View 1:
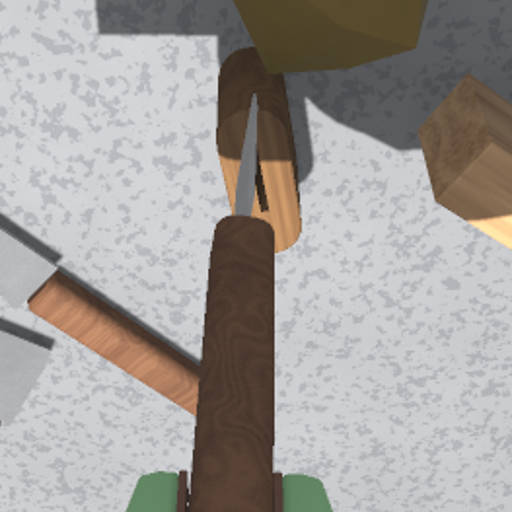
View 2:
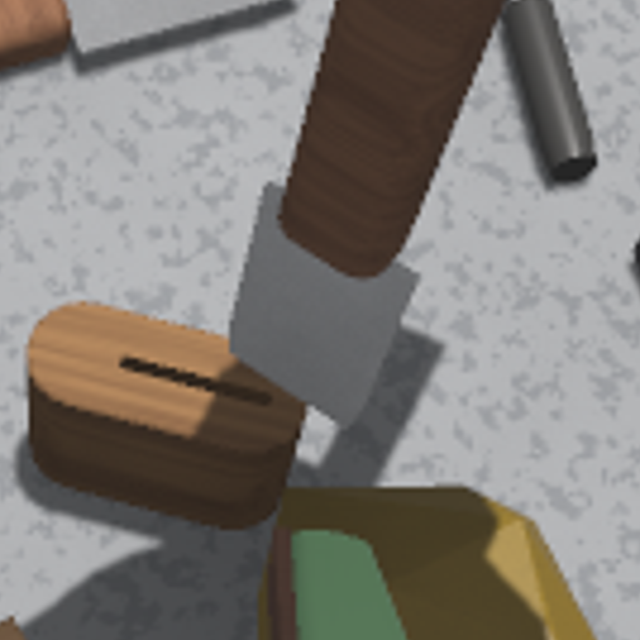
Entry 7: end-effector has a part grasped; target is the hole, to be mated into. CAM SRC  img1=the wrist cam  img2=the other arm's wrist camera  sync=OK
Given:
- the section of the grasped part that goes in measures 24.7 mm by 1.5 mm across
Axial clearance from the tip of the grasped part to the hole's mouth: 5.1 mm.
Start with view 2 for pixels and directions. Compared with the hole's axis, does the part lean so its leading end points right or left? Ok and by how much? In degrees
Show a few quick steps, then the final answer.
Leading end at [288, 389]
50 mm back along its center line: [343, 225]
If it were straight, that would be at [331, 229]
The difference has a component of 10.5 px right
At about 7.43 px/mm, that's 10.5 / 7.43 = 1.4 mm
Its tail end leans asin(1.4 / 50) = 2° that way, so its leading end points left
Answer: left, 2 degrees

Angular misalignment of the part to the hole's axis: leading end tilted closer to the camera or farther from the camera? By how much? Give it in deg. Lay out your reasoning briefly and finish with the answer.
Leading end at [288, 389]
50 mm back along its center line: [343, 225]
If it were straight, that would be at [331, 229]
The difference has a component of 6.4 px farther from the camera
At about 6.34 px/mm, that's 6.4 / 6.34 = 1.0 mm
Its tail end leans asin(1.0 / 50) = 1° that way, so its leading end points closer to the camera
Answer: closer, 1 degree

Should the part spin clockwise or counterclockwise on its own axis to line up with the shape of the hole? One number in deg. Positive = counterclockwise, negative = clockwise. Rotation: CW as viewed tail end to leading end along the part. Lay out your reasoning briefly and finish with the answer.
Across its leading end, its midline runs from [230, 351] to [346, 427]
Matched to the hole, that would run from [220, 370] to [355, 407]
So it's rolled about 20° clockwise
Answer: 20

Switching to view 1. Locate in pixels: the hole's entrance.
[257, 173]

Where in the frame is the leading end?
[246, 135]

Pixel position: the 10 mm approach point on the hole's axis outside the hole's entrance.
[257, 193]

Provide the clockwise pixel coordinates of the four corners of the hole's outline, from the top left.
[244, 132], [253, 131], [269, 210], [260, 212]

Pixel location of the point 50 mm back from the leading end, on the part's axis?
[241, 246]

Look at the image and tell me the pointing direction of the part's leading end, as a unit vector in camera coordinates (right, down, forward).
[0.05, -0.74, 0.67]

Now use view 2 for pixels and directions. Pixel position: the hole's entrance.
[195, 380]

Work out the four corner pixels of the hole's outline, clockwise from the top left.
[122, 354], [273, 394], [269, 407], [118, 367]

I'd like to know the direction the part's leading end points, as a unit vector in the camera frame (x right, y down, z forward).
[-0.04, 0.41, 0.91]

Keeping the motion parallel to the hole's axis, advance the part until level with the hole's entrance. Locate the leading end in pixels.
[284, 402]

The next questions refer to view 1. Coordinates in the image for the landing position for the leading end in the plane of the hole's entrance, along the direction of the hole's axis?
[246, 125]

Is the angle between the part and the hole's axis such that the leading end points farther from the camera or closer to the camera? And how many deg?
farther, 1 degree

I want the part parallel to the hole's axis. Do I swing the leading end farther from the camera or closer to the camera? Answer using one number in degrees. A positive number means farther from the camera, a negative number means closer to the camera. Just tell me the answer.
-1

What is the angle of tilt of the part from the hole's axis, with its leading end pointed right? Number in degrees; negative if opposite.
1
